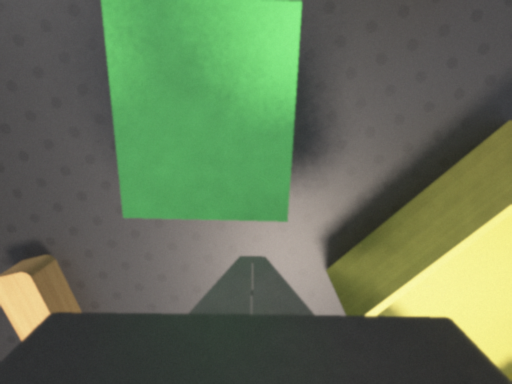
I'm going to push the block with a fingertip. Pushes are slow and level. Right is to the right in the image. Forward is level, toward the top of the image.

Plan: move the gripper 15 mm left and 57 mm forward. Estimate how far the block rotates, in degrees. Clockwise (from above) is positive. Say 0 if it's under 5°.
0

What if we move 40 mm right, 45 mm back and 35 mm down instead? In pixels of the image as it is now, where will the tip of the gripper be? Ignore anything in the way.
[312, 297]

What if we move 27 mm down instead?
[252, 241]

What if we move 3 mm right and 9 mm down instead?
[258, 255]

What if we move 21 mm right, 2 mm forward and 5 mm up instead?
[294, 265]

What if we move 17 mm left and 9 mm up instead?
[216, 273]
